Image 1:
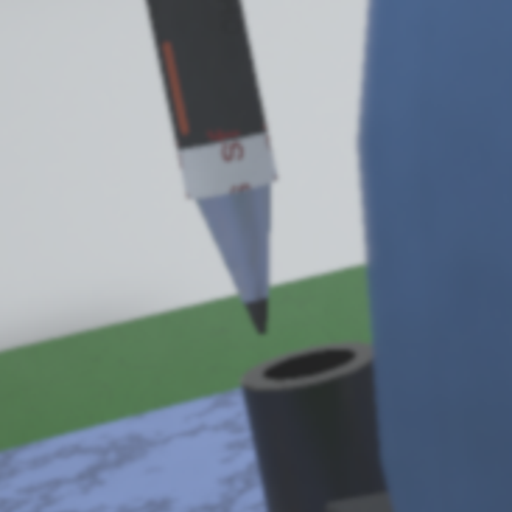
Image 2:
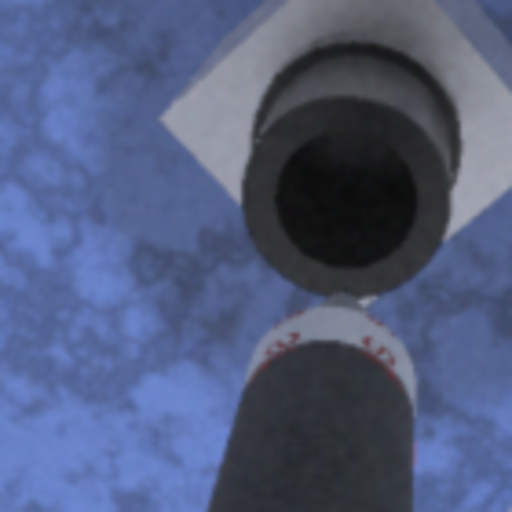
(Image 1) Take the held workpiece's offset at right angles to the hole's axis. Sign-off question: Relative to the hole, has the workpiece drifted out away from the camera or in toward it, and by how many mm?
Out away from the camera, 7.1 mm
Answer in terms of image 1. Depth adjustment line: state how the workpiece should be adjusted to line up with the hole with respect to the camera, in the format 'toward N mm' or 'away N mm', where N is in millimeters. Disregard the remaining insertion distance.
toward 7.1 mm
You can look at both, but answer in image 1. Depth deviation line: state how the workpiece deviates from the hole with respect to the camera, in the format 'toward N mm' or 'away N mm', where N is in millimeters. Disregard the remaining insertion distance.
away 7.1 mm
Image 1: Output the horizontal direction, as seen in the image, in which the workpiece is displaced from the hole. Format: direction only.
left
